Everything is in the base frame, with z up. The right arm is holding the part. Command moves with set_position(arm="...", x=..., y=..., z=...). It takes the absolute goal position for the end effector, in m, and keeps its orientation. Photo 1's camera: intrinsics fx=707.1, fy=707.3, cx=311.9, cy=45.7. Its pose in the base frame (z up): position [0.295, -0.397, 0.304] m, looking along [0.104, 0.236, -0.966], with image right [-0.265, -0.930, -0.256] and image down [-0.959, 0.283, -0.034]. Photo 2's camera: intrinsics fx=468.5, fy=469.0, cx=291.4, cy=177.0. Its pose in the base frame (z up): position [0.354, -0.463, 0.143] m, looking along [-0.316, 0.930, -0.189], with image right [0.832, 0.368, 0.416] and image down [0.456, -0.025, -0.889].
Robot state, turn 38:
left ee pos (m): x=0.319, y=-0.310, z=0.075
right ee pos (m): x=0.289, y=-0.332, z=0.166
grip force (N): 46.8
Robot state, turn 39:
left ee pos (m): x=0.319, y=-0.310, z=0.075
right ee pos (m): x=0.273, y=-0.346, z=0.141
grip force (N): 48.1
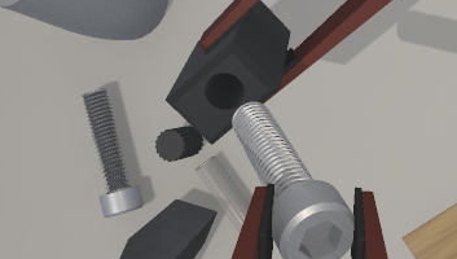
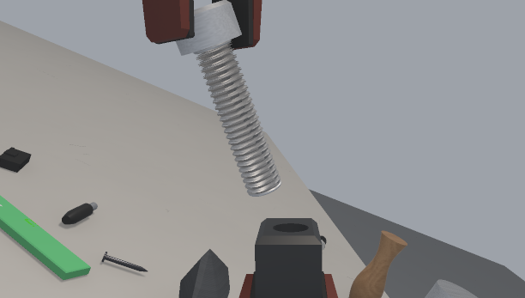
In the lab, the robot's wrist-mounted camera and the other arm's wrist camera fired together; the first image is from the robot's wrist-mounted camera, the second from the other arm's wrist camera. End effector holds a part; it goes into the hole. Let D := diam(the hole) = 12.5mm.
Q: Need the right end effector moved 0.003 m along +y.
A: set_position(arm="right", x=0.273, y=-0.343, z=0.141)
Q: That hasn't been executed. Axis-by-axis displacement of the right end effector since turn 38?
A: x=-0.016, y=-0.014, z=-0.025
